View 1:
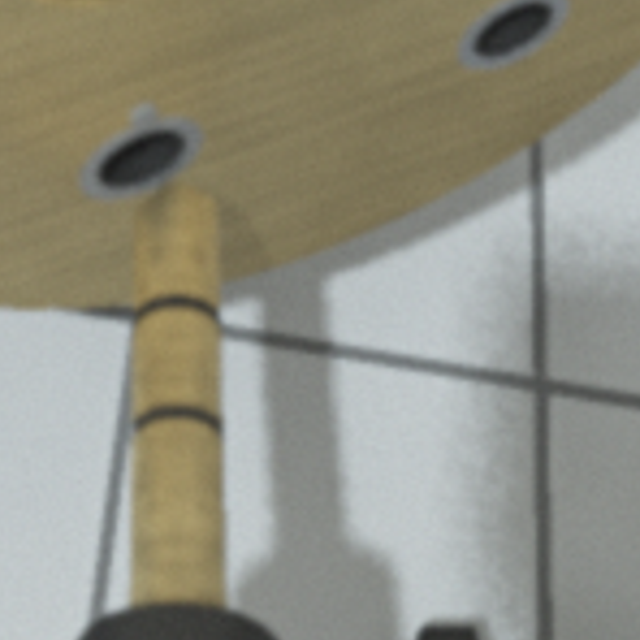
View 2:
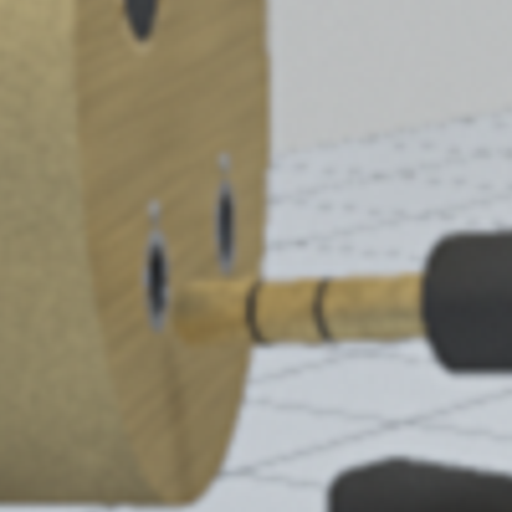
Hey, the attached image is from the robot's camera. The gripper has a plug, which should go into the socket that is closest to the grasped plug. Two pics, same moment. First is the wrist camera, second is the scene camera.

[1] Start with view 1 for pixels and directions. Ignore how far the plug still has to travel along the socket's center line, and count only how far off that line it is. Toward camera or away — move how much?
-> 4.2 mm toward the camera.
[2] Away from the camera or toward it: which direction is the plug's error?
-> Away from the camera.
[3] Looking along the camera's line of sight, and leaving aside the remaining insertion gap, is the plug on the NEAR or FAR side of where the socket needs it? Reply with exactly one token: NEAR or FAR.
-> FAR
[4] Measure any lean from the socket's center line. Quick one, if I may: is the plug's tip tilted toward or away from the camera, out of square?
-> Away
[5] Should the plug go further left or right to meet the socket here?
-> left
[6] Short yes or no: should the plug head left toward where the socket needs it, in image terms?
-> Yes
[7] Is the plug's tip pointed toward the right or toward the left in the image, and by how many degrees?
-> Toward the right, 19°
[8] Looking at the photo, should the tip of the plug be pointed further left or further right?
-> It should be pointed further left.
